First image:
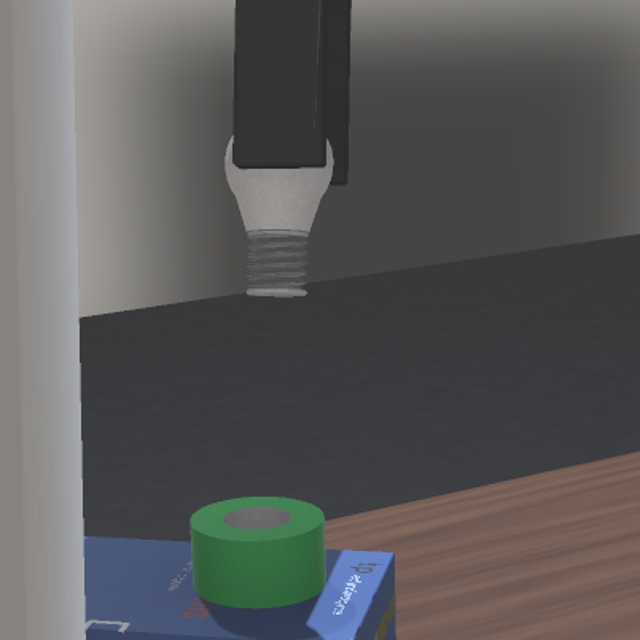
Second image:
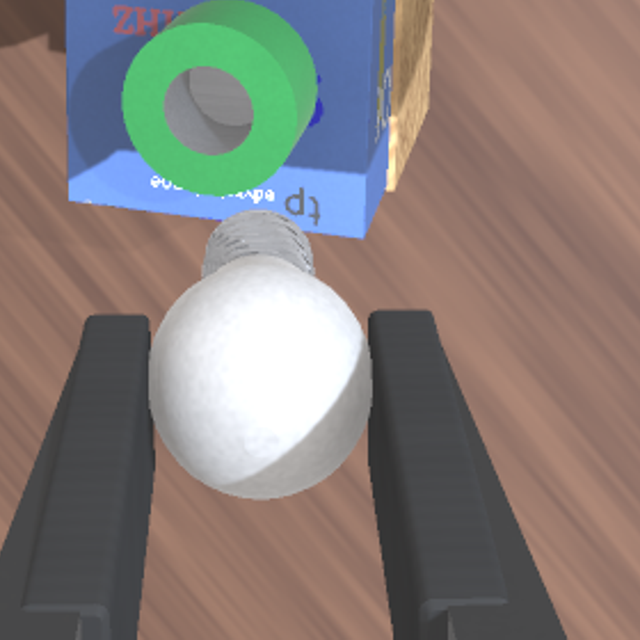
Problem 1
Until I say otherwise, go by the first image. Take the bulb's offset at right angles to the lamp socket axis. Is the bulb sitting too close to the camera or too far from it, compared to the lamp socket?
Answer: Too far
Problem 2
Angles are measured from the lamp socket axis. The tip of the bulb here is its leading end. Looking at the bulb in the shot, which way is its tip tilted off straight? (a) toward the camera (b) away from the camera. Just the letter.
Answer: a
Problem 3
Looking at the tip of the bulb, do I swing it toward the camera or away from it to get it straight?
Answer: Away
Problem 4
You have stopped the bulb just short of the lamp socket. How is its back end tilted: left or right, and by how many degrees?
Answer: Right, 3°
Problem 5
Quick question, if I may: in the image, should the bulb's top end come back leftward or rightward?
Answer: It should come back 3° leftward.
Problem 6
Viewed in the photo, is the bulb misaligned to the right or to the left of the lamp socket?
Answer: Right
